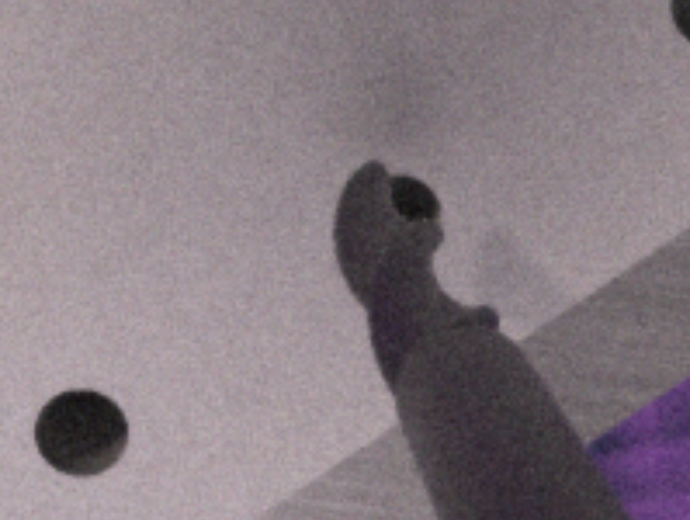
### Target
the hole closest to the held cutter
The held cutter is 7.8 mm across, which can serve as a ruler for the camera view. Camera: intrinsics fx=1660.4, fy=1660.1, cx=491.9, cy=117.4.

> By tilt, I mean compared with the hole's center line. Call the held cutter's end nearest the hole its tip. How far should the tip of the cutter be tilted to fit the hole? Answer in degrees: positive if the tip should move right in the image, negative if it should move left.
+7°
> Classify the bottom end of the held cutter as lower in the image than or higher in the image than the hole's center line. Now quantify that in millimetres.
4.1 mm higher
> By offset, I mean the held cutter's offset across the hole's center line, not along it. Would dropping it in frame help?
Yes
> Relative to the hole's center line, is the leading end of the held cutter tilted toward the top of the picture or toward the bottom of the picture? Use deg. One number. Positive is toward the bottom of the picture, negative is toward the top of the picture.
0
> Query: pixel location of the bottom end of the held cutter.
[369, 208]
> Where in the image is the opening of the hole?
[396, 220]
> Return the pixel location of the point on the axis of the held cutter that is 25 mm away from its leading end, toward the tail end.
[420, 306]
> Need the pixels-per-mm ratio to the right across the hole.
11.7
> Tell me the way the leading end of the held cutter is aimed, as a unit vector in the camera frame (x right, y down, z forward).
[-0.20, -0.20, 0.96]
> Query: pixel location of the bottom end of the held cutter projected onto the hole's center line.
[399, 258]
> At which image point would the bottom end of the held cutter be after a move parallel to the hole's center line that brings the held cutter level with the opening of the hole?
[368, 173]
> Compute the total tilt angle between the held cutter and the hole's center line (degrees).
7
